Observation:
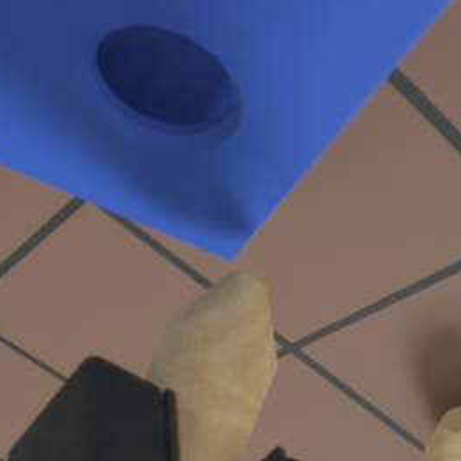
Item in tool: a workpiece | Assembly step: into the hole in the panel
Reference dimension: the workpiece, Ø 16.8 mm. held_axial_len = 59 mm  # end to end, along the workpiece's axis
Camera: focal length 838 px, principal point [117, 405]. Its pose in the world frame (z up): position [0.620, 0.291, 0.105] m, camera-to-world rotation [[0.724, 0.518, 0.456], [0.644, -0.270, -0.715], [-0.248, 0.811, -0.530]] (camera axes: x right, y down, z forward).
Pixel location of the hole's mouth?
[157, 93]

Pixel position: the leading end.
[247, 280]

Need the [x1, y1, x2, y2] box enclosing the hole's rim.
[87, 35, 229, 144]

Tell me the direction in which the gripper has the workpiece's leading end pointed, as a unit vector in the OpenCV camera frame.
[0.38, -0.93, 0.03]

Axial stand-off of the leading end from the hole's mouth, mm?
5.3 mm

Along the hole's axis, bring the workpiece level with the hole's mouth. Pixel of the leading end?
[257, 249]

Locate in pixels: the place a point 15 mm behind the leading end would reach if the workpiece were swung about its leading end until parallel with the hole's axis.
[219, 373]

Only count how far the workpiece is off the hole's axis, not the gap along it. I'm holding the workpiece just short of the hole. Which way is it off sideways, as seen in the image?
Right.

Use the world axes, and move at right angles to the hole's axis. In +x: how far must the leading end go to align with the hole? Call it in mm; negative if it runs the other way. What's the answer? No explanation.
-28.9

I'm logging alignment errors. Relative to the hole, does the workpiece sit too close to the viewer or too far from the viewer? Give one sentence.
It sits too far from the viewer.

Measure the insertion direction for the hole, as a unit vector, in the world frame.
[-0.09, 0.21, -0.97]

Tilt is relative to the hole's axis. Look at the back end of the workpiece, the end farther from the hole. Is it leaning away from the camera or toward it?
Away

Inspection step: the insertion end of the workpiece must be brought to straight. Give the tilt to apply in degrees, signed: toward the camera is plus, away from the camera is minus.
-17.1°

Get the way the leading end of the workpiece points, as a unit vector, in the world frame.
[-0.20, 0.47, -0.86]
